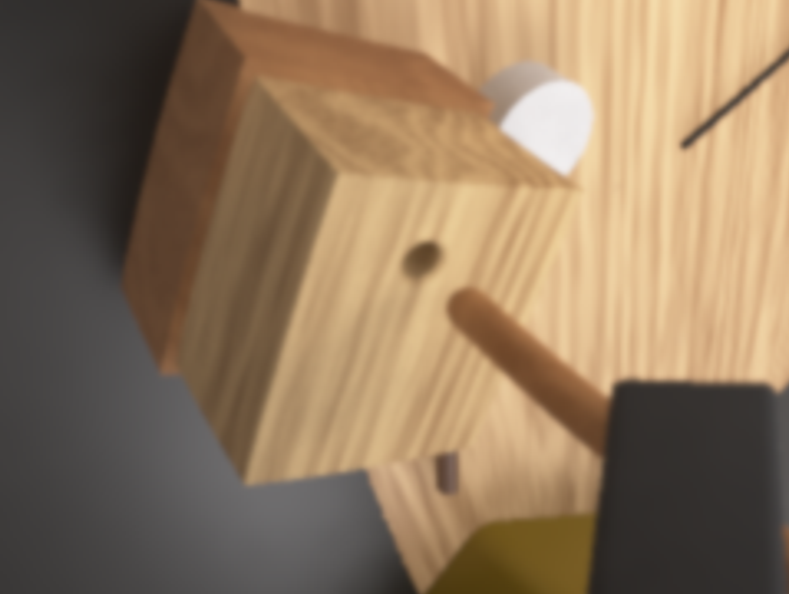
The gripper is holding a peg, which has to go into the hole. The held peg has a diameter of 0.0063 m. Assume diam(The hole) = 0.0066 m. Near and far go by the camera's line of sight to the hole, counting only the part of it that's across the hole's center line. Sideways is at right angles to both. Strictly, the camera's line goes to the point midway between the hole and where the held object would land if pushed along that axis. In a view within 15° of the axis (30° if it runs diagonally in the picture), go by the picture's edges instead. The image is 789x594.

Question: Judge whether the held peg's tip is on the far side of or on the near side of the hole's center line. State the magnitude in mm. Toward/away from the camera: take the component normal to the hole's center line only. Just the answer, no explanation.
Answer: 2 mm to the far side
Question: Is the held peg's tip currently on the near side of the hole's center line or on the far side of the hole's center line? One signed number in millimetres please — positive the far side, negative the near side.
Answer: 2
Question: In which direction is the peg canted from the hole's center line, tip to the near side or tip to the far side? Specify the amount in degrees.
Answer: 1.1° to the far side
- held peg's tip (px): (456, 297)
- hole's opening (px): (423, 262)
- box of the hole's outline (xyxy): [403, 243, 443, 282]
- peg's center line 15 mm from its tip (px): (527, 362)
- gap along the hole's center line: 6 mm
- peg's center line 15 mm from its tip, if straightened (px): (527, 363)
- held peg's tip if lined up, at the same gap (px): (449, 288)
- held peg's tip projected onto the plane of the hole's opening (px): (430, 271)
